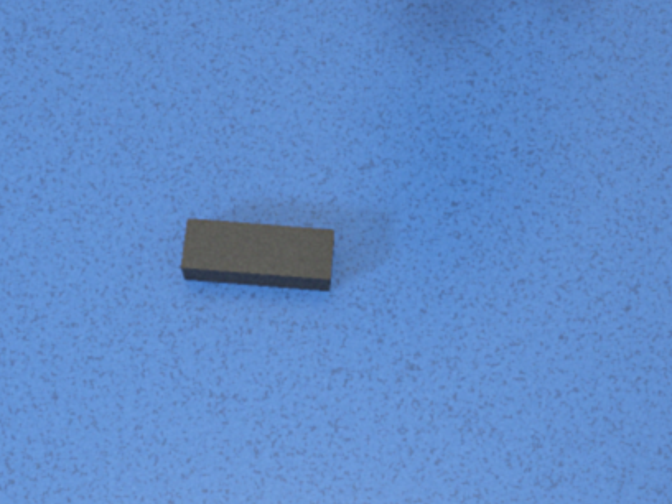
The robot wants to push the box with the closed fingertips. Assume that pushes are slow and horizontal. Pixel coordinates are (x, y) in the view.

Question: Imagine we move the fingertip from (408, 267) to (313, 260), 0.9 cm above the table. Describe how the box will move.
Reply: It slides along with almost no turn.

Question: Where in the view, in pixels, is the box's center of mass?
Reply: (258, 255)
